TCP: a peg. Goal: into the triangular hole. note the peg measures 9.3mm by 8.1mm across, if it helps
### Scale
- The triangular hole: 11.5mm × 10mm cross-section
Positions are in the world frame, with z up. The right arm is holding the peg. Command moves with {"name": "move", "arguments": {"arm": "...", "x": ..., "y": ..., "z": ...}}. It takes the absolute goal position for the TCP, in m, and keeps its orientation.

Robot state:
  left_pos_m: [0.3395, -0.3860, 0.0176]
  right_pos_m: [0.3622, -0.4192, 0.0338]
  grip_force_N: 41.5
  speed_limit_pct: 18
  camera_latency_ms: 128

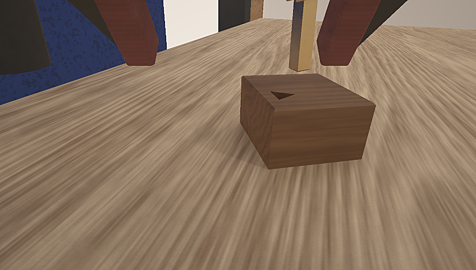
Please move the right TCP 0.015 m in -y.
{"name": "move", "arguments": {"arm": "right", "x": 0.3622, "y": -0.4342, "z": 0.0338}}
